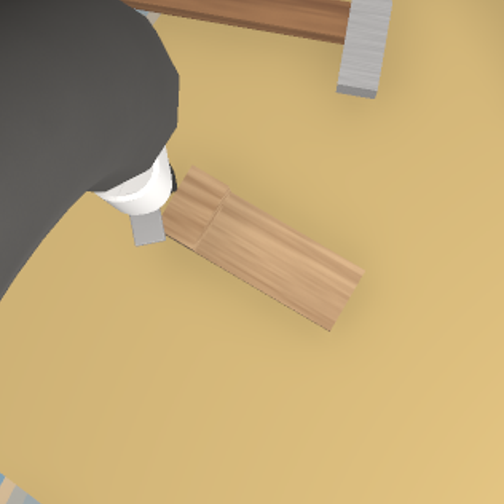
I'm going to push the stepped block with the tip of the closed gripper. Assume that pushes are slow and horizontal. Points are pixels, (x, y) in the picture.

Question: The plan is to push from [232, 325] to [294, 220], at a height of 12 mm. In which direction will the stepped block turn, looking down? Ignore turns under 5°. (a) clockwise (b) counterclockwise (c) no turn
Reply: b

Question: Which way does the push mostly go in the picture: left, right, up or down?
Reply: up
